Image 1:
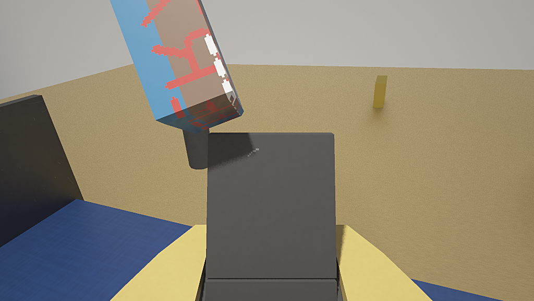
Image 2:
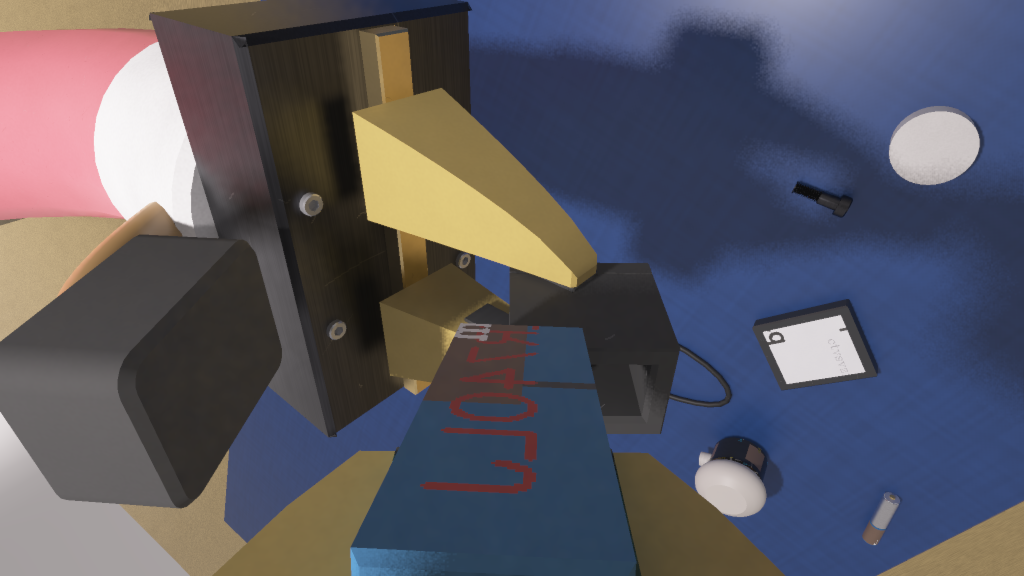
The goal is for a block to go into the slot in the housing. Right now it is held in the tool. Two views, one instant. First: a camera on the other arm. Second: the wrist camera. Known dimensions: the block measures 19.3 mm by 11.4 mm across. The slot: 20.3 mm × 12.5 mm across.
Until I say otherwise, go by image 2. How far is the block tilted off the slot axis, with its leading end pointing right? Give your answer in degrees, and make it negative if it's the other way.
1
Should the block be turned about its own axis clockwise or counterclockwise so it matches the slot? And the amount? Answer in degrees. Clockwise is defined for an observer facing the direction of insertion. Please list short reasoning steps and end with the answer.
Across its leading end, its midline runs from (466, 355) to (574, 360)
Matched to the slot, that would run from (466, 356) to (574, 360)
So it's rolled about 0°
Answer: 0°
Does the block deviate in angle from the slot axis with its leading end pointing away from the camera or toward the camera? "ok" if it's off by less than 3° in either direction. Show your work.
If it were straight, the block would be seen about 41° from end-on
It's seen about 20° from end-on
Its back end leans 41 - 20 = 21° toward the camera, so its leading end points away from the camera
Answer: away
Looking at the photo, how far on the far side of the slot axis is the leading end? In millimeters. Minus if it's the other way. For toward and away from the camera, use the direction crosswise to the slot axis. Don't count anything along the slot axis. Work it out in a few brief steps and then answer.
Image 2: leading end at (520, 358), slot at (589, 394)
Image 1: leading end at (209, 119), slot at (271, 141)
Let g be the gap along the axis, d the offset away from image 2's camera, and s the offset to the right in image 2
s ≈ -11.1 mm
In image 2 it looks -7.3 mm out along the axis: 0.71 g + 0.7 d + 0.05 s = -7.3
In image 1 it looks 3.8 mm out along the axis: 0.99 g - 0.01 d - 0.11 s = 3.8
Solving: g = 2.5 mm, d = -12.2 mm
Answer: -12.2
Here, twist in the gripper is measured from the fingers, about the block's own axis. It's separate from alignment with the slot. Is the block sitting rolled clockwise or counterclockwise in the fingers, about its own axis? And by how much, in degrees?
clockwise, 1°
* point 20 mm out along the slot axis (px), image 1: (271, 49)
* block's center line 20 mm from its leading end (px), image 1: (168, 11)
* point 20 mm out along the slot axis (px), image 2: (605, 491)
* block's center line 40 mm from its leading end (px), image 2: (504, 501)
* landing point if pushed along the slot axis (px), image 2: (520, 348)
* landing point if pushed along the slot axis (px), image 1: (209, 133)
